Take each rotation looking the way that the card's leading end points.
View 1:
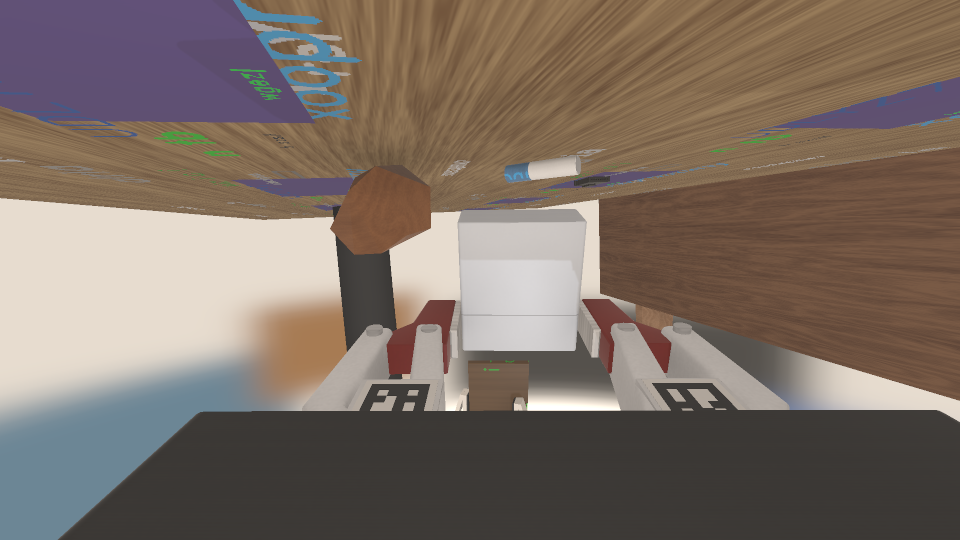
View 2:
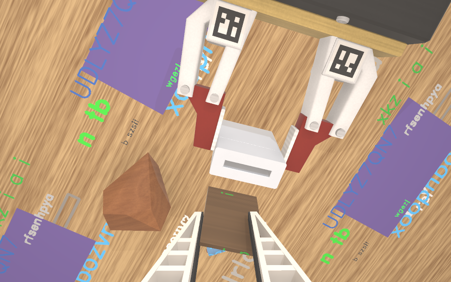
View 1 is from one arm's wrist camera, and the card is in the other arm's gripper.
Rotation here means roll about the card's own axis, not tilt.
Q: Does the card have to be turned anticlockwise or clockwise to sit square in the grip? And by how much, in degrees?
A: 15° anticlockwise

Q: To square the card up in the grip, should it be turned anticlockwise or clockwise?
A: anticlockwise
